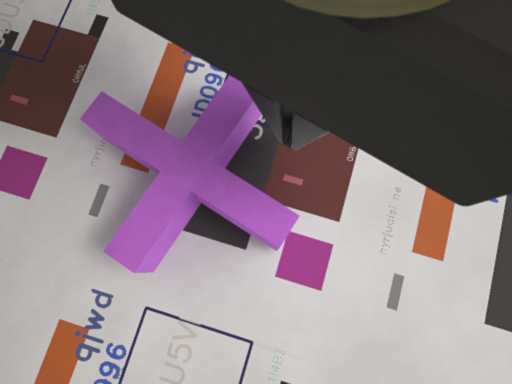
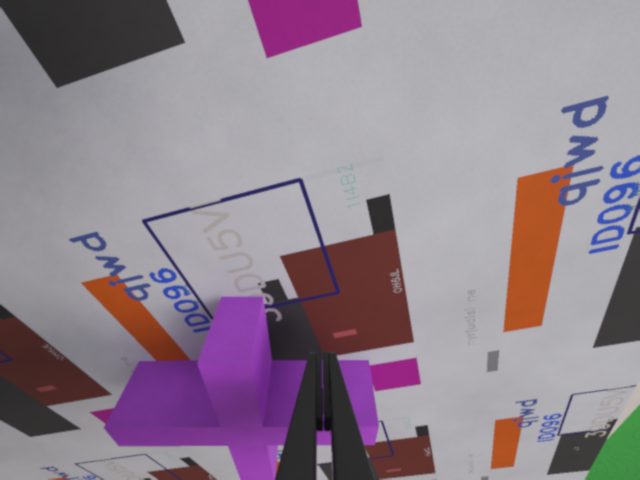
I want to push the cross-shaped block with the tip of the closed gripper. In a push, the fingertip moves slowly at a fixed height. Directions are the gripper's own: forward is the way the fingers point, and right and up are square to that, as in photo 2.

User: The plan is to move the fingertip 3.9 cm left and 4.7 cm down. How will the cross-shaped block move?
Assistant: It slides along with almost no turn.

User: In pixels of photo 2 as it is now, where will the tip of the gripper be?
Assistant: (238, 421)

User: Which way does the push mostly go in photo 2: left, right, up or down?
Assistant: left
